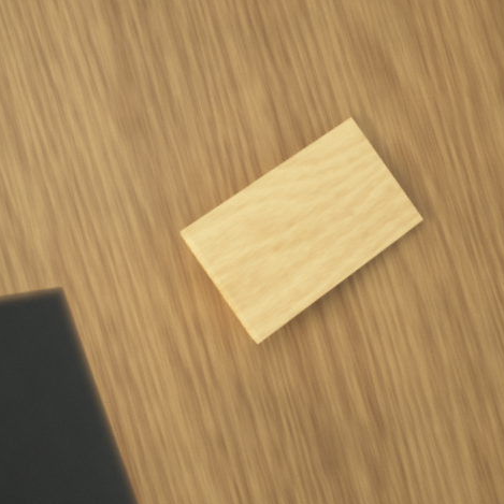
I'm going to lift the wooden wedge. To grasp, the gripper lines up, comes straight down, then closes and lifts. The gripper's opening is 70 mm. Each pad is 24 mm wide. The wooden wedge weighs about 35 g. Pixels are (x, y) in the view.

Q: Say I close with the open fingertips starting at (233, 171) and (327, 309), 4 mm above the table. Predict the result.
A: It's held firmly, and lifts cleanly.
